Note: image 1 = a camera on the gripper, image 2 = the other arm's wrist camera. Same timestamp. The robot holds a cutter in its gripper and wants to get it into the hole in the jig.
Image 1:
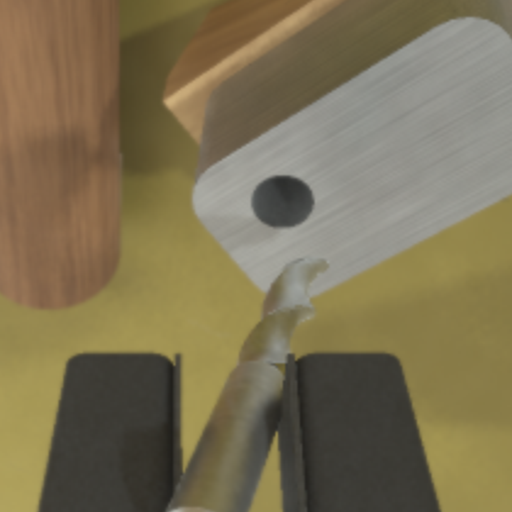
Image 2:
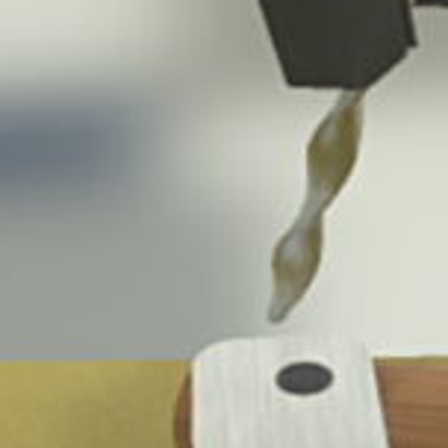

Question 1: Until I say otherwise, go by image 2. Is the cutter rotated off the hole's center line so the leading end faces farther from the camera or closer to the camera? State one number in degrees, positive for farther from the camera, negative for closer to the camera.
3
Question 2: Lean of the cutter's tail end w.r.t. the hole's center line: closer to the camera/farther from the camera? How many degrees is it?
Closer, 3 degrees
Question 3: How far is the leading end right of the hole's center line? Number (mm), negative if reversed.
-2.8
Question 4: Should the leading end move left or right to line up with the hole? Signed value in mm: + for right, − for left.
2.8
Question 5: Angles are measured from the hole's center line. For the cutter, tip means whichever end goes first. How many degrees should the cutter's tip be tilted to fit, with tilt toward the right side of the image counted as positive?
19°
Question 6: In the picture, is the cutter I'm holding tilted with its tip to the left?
Yes
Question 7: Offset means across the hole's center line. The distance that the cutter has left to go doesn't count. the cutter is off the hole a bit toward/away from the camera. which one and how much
toward, 1.7 mm
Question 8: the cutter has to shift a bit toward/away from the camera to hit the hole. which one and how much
away, 1.7 mm
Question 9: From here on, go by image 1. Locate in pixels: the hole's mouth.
(282, 202)
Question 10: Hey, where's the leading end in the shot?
(305, 268)
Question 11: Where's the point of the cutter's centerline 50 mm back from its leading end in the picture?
(220, 480)
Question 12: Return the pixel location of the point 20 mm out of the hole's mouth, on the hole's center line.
(277, 305)
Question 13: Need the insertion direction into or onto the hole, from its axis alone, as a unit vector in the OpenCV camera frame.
[0.09, -0.71, 0.69]
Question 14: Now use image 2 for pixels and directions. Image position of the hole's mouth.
(304, 378)
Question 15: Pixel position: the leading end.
(278, 311)
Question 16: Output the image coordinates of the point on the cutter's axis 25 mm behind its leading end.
(339, 129)
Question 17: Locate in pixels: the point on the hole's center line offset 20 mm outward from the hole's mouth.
(297, 239)
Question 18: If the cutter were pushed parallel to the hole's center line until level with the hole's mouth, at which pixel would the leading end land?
(283, 387)
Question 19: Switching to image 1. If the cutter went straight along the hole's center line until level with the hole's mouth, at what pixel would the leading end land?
(306, 212)
